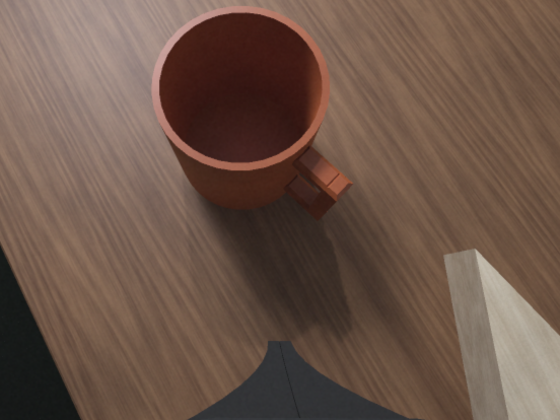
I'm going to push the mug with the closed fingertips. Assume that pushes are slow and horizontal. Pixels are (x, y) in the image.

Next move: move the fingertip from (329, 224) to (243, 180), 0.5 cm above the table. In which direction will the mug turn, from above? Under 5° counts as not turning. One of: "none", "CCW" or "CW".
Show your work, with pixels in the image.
In the image, it goes mostly left.
The center of mass is at (248, 133). Projected to the push's height, it's at (248, 152).
The push's line passes below the center of mass.
Pushing left, below the center of mass, turns it clockwise.
Answer: CW
